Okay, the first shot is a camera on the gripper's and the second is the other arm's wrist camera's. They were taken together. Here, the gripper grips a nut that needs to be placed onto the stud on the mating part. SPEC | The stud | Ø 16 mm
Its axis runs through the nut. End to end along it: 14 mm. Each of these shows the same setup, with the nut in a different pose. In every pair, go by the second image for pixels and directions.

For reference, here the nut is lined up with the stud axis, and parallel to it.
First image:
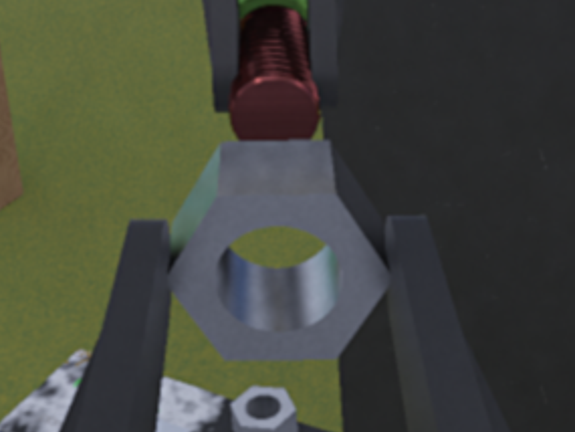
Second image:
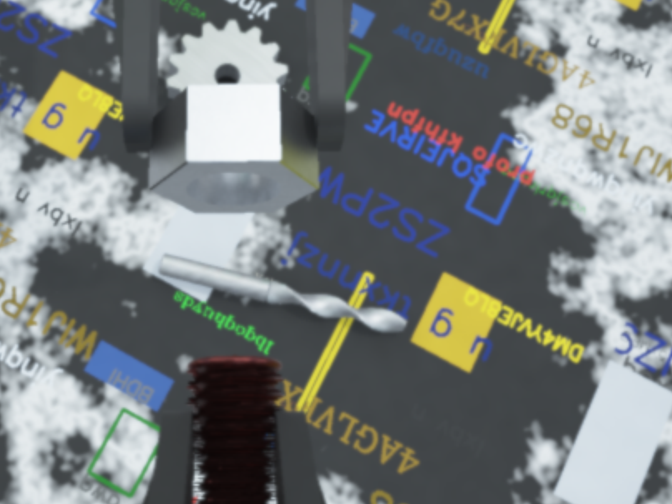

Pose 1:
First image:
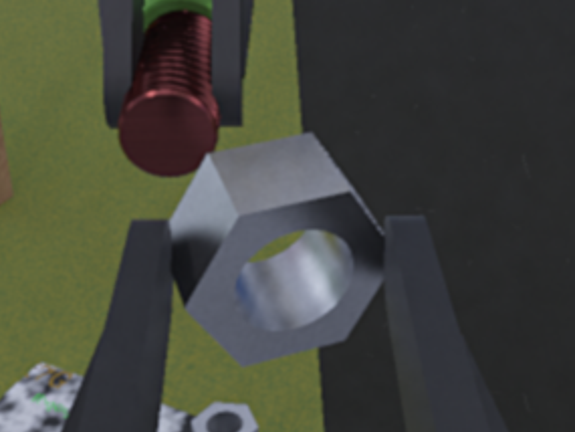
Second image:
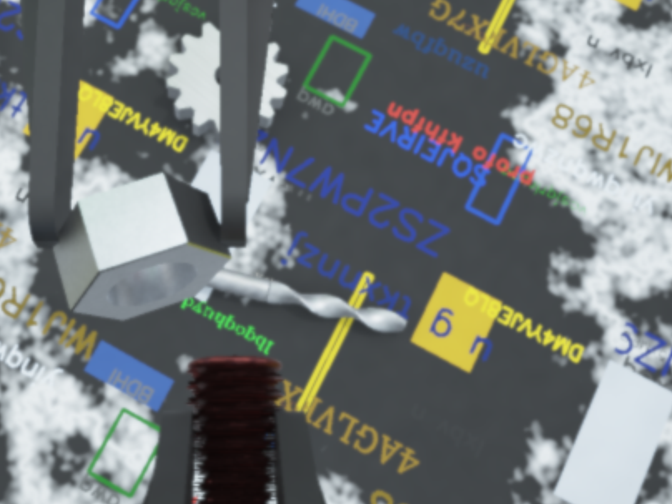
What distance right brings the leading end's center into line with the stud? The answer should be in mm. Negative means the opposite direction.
+14

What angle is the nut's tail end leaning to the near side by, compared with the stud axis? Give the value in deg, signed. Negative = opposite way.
-7

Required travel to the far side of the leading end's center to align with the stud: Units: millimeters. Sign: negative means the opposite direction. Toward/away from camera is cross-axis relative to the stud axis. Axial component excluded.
-6

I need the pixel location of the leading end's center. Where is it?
(152, 285)

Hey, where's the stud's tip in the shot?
(234, 362)

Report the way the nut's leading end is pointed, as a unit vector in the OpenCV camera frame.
[0.32, 0.86, -0.40]

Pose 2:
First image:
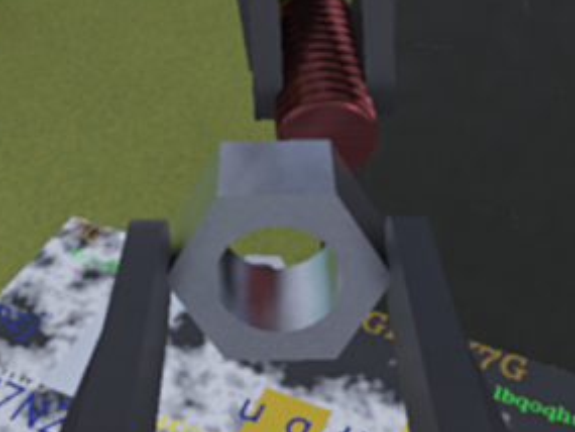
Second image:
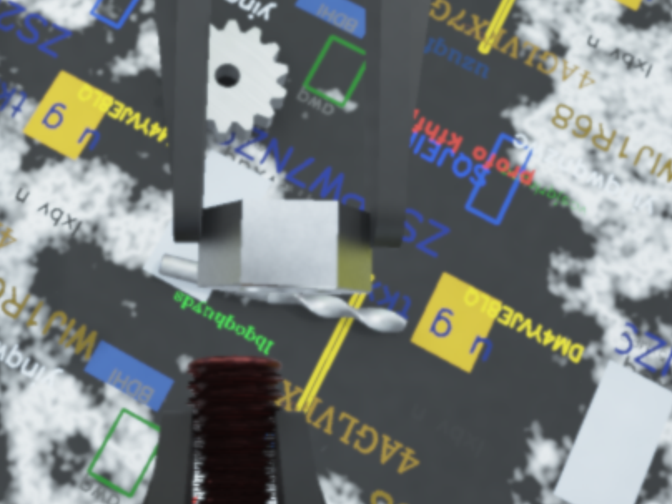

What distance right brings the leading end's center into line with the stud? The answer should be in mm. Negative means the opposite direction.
-8

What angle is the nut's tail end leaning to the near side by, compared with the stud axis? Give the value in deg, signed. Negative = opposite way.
+11

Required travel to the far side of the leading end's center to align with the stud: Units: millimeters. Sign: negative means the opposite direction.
-3

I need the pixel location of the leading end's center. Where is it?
(283, 290)

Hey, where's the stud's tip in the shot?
(234, 362)

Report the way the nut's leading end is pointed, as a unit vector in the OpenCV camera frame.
[-0.03, 0.99, -0.12]

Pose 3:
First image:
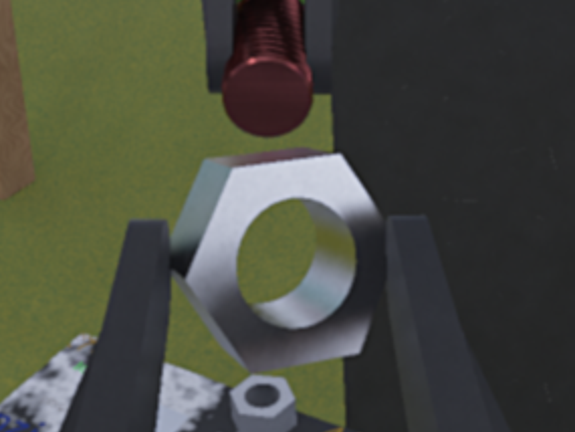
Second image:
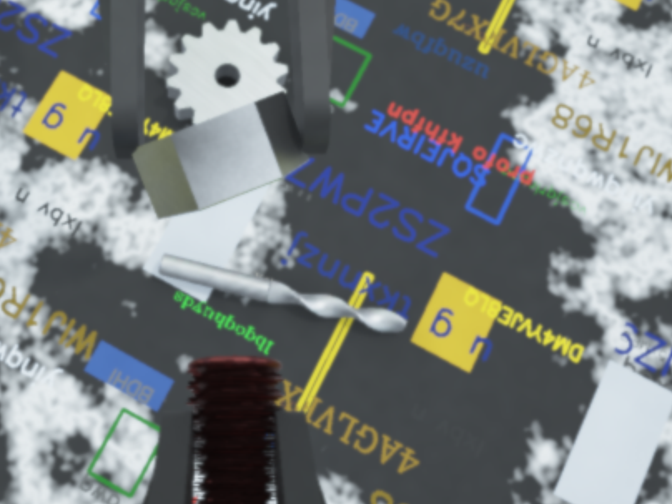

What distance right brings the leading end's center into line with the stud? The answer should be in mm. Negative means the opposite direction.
0

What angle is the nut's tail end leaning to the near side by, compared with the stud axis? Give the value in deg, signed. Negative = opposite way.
+26

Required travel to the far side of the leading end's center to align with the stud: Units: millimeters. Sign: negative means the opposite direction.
-6

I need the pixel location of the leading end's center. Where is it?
(234, 190)

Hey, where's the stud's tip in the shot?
(234, 362)

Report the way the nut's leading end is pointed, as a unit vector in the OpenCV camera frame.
[0.36, 0.93, 0.11]
